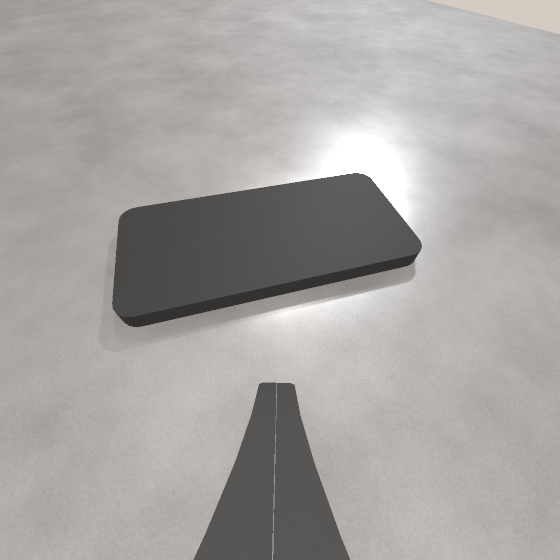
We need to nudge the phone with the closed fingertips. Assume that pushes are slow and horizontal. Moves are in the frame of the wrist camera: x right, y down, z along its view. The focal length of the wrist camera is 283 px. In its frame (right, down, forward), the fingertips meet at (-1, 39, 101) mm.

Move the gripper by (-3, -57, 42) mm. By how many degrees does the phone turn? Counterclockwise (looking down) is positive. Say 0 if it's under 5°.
0

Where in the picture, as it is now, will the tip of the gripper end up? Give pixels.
(272, 244)
